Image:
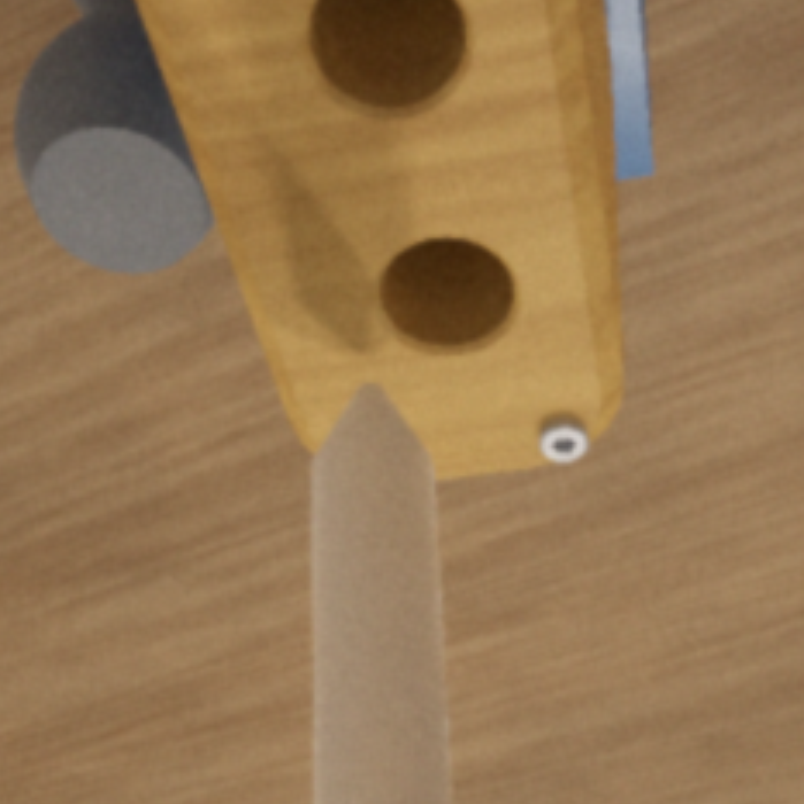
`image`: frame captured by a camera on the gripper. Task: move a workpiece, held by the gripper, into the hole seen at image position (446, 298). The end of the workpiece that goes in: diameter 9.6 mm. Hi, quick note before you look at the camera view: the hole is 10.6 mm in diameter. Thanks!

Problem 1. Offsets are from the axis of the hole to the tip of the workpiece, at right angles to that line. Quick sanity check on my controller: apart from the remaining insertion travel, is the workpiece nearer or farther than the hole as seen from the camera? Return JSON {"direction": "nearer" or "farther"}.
{"direction": "farther"}
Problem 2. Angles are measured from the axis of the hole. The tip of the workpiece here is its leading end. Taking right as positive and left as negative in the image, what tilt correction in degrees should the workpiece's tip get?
3°
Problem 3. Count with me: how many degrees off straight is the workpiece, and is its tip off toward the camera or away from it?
3 degrees, away from the camera.
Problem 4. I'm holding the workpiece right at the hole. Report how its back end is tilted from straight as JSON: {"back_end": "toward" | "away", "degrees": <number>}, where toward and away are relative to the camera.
{"back_end": "toward", "degrees": 3}
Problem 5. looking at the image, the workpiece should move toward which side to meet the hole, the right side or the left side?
the right side
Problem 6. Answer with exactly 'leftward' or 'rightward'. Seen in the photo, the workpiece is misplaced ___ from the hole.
leftward
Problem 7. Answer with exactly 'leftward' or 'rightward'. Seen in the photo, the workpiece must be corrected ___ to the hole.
rightward
